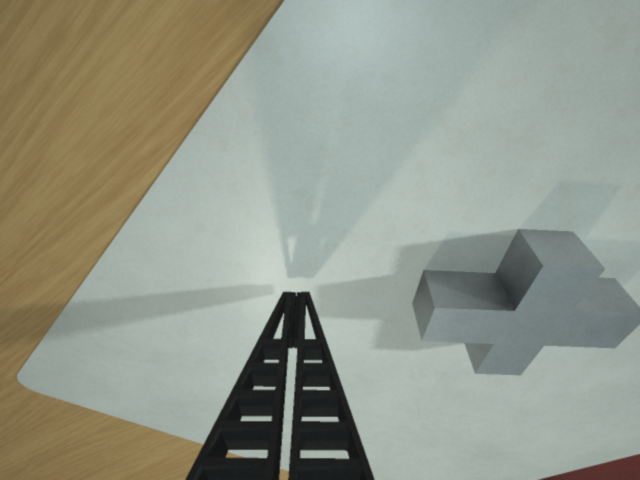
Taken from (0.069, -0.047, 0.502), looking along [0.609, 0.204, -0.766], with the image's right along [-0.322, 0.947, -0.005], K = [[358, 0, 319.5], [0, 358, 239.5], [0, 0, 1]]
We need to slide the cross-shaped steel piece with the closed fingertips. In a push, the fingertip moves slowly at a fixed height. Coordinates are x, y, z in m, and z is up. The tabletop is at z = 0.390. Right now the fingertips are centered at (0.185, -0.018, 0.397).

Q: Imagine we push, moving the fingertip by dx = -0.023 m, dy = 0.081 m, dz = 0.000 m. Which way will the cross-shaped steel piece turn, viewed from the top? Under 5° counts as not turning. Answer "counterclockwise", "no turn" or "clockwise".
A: no turn

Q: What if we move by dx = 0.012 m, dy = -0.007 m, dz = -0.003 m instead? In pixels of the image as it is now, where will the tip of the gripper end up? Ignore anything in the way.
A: (275, 303)

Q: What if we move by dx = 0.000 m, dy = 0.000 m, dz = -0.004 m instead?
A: (297, 290)

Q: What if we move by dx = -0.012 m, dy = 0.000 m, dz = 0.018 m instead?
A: (302, 314)

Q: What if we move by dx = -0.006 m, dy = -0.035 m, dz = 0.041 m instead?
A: (189, 358)

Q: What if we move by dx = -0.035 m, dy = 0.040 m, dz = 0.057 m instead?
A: (457, 403)
